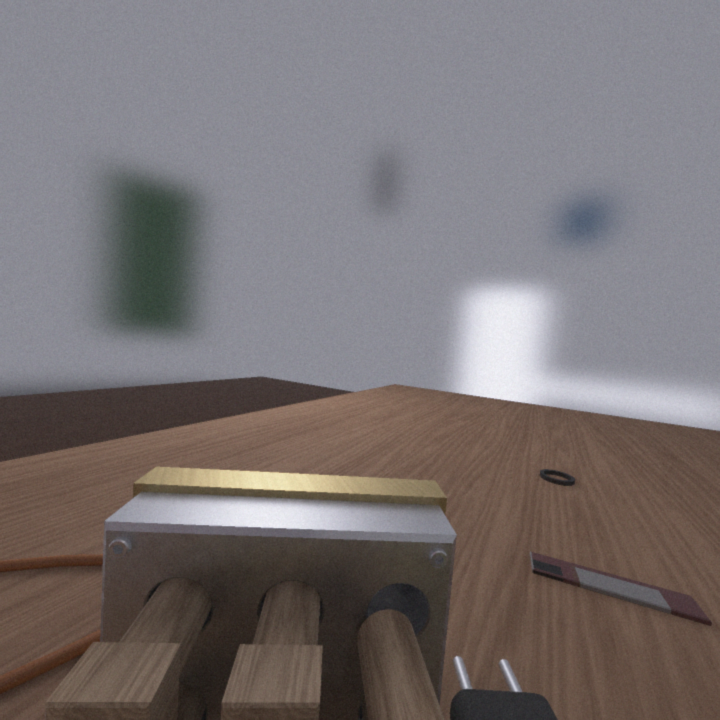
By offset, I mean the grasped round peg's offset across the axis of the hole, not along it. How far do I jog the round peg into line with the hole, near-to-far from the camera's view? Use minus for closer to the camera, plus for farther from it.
-3.4 mm
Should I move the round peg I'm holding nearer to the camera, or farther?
I should move it nearer.
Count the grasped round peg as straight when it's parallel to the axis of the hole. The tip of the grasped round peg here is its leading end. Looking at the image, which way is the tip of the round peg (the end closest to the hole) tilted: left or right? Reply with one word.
left
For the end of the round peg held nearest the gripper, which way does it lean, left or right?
right
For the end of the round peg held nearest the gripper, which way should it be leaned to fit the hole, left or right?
left
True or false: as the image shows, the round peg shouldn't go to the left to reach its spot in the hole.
True
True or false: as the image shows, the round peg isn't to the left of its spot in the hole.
False
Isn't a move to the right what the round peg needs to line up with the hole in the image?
Yes
